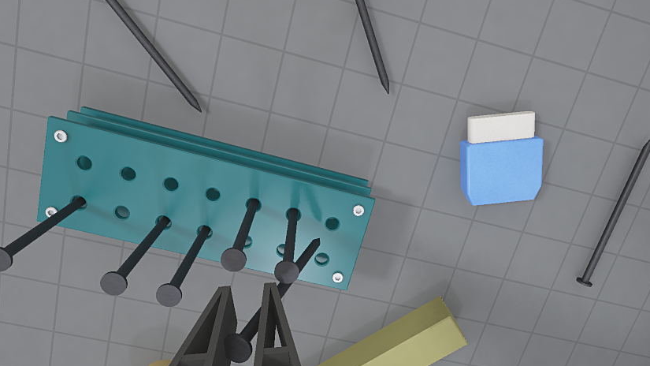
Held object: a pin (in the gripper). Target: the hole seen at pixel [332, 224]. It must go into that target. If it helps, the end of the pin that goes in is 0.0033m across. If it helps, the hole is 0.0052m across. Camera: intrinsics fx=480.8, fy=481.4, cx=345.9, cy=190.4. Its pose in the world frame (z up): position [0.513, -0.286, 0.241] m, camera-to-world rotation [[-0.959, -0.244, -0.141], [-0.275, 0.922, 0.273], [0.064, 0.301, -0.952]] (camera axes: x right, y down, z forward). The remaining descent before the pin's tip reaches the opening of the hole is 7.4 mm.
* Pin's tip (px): (319, 238)
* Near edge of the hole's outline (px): (332, 218)
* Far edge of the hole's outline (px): (332, 230)
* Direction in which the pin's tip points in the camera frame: [0.21, -0.26, 0.94]
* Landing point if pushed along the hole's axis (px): (319, 231)
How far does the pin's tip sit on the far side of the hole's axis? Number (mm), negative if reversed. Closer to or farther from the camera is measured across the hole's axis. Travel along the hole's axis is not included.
2.5
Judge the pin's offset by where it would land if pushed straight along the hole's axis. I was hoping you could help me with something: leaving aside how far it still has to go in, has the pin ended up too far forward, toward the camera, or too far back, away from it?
back
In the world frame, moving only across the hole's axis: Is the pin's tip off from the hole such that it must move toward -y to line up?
Yes
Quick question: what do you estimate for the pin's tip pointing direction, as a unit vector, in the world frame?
[-0.27, -0.04, -0.96]
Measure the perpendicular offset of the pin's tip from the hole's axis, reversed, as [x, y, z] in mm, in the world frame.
[-4.3, -4.1, 0.0]
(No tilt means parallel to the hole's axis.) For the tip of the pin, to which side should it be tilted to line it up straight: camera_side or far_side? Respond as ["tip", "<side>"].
["tip", "camera_side"]
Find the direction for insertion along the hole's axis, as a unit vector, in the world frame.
[0.00, 0.00, -1.00]
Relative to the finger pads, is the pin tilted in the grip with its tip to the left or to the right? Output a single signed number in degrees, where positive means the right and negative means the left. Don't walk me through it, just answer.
16
